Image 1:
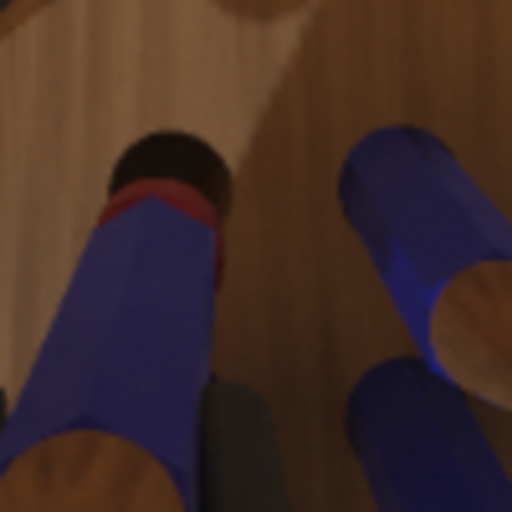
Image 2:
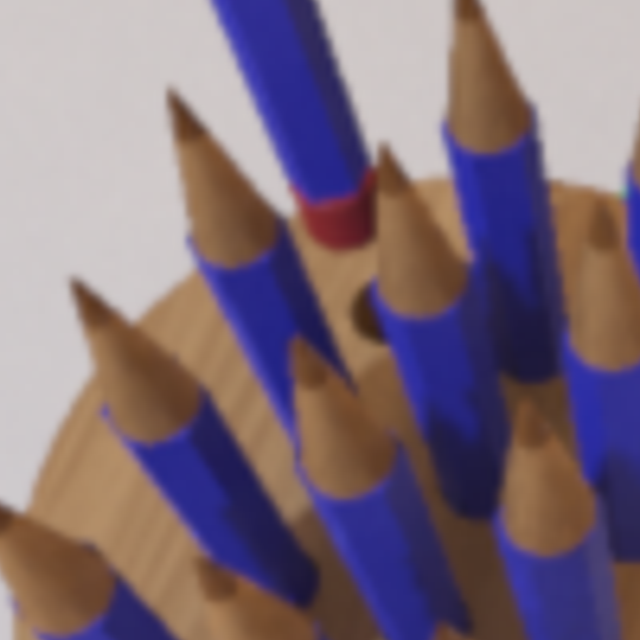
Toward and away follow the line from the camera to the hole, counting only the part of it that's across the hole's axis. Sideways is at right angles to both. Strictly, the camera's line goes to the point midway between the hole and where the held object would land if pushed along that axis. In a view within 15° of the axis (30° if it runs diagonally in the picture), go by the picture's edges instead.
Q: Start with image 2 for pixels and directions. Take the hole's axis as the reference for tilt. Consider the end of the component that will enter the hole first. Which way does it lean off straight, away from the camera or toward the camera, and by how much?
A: Toward the camera, 4.3°
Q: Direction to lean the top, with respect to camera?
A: Toward the camera.
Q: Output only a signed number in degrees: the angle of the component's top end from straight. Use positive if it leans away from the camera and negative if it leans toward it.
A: 4.3
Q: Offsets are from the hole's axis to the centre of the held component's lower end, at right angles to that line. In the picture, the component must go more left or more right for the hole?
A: More right
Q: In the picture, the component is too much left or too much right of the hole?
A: Too much left
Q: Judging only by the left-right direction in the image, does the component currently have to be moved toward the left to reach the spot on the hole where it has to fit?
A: No
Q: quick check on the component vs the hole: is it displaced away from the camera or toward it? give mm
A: away from the camera, 0.9 mm
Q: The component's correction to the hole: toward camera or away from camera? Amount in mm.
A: Toward camera, 0.9 mm.
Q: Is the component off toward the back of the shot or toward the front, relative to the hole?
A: Toward the back
